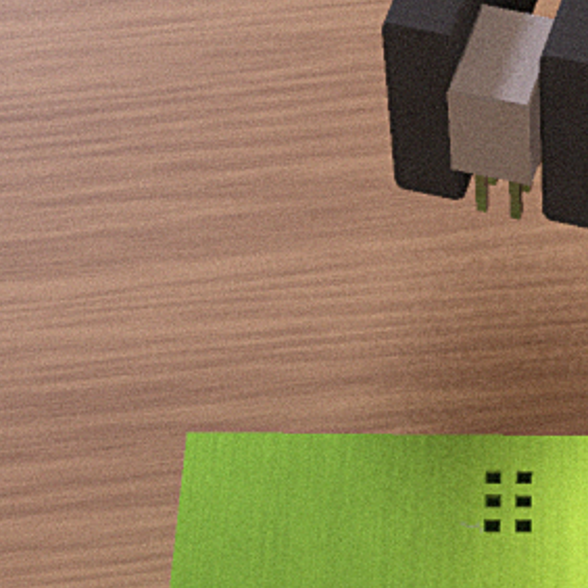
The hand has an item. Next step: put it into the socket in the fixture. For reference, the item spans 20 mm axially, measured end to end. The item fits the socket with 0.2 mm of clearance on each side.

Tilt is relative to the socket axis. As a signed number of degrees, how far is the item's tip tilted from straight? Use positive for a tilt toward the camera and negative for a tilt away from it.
-5°
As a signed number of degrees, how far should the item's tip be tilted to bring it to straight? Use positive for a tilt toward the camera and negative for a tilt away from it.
+5°
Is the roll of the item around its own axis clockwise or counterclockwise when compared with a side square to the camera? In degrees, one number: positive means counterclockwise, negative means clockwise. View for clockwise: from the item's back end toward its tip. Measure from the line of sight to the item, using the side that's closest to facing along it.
-18
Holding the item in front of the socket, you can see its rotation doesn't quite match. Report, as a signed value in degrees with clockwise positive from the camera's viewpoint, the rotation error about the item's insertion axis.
+15 degrees
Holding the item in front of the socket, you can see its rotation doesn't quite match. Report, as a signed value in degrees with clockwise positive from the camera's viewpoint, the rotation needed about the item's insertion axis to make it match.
-15 degrees
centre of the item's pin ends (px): (509, 184)
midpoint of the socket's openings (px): (508, 501)
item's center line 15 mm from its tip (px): (506, 88)
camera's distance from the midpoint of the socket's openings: 34.1 cm
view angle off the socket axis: 38 deg
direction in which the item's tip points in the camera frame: [-0.01, 0.59, 0.81]
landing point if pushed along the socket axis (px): (510, 513)
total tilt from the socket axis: 6 deg
